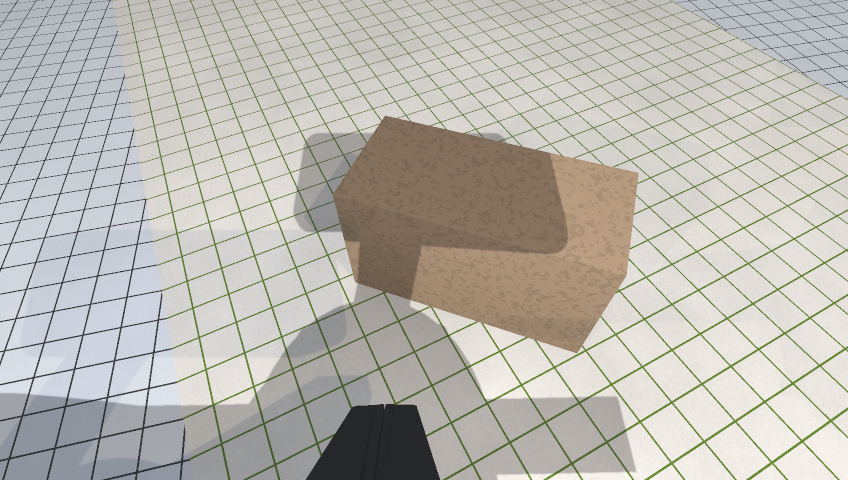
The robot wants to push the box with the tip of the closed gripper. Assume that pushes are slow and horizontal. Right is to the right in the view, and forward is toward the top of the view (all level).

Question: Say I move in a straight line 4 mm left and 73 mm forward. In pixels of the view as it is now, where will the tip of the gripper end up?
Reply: (386, 171)

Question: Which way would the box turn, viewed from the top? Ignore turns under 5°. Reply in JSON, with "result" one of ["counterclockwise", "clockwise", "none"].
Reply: {"result": "clockwise"}
